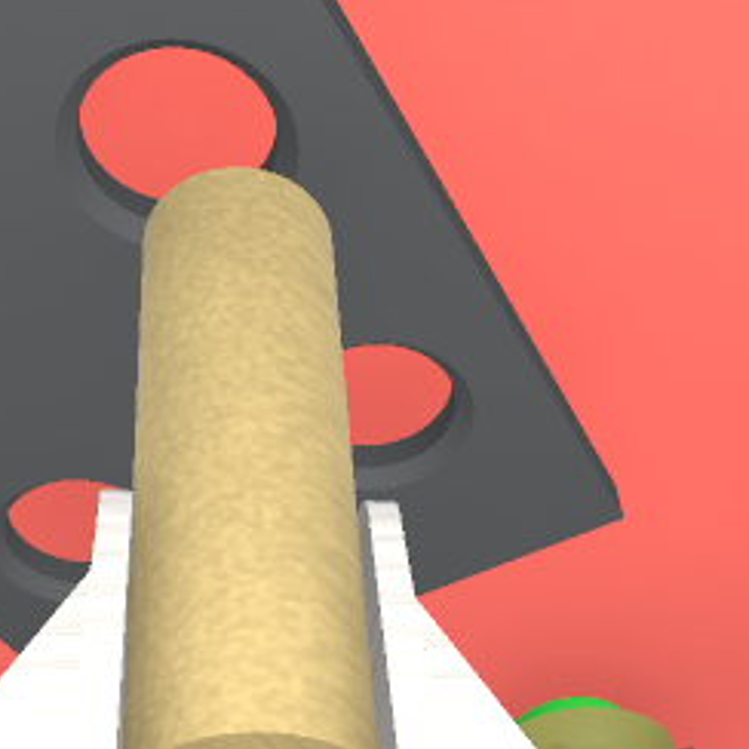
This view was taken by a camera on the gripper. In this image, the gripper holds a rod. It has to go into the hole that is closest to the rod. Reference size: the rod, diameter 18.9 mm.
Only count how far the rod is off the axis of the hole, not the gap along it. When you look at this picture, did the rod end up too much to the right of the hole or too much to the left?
right
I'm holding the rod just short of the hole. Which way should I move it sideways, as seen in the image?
Left.
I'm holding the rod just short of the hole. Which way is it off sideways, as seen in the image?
Right.
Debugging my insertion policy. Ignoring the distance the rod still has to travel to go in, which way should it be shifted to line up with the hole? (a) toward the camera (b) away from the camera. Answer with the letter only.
a
